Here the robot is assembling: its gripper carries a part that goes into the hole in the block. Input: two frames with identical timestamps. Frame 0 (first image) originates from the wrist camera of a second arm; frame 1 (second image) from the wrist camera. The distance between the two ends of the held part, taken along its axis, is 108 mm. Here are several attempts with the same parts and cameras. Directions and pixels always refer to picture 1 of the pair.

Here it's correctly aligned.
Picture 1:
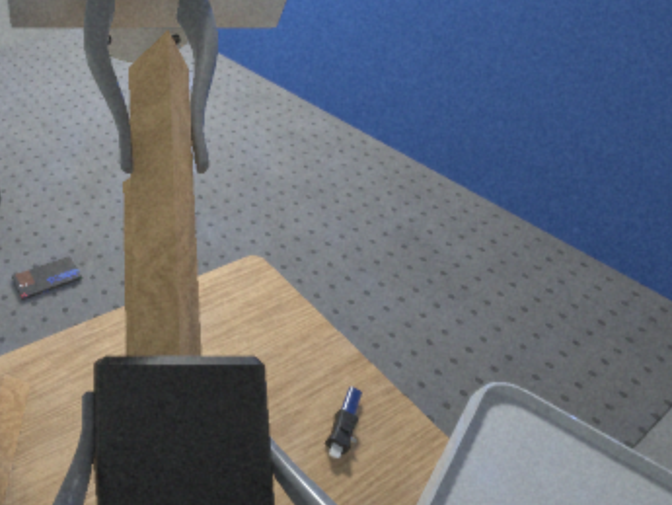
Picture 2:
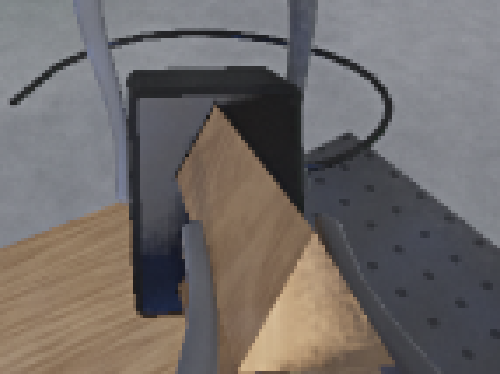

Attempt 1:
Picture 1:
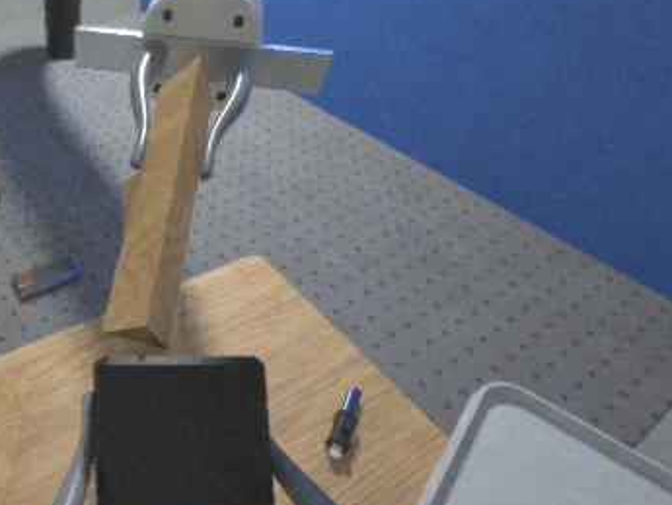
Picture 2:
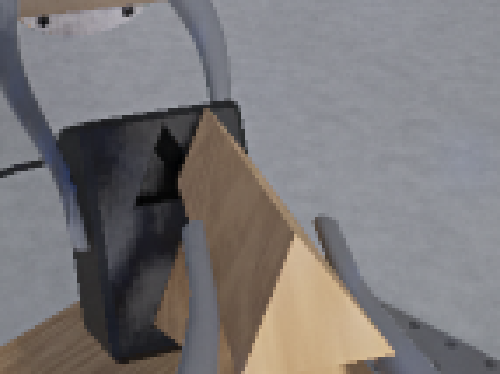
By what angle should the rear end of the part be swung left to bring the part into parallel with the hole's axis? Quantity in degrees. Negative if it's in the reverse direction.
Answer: 12
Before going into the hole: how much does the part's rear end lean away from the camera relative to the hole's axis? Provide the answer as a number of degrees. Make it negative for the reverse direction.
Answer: 14
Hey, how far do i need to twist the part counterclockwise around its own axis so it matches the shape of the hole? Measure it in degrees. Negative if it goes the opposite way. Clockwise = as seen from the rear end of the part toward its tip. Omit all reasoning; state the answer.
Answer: -2
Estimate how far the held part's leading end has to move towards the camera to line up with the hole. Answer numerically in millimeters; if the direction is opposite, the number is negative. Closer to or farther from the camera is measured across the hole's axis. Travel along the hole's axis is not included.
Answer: -6
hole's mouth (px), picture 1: (171, 357)

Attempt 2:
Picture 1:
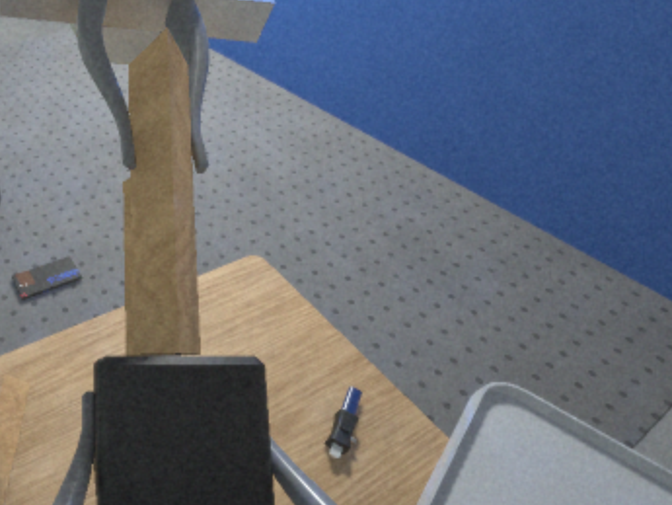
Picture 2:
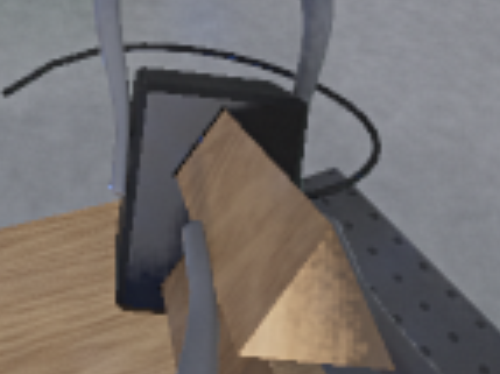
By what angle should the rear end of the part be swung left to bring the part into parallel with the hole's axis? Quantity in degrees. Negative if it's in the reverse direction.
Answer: 0
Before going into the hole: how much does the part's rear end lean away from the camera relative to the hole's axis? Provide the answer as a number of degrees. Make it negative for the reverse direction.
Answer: 0
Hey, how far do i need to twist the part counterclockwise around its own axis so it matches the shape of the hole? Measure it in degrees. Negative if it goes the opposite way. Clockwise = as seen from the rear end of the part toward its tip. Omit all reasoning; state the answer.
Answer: 0
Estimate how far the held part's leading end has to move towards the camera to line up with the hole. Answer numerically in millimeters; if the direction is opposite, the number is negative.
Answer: 0
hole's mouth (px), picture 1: (171, 357)
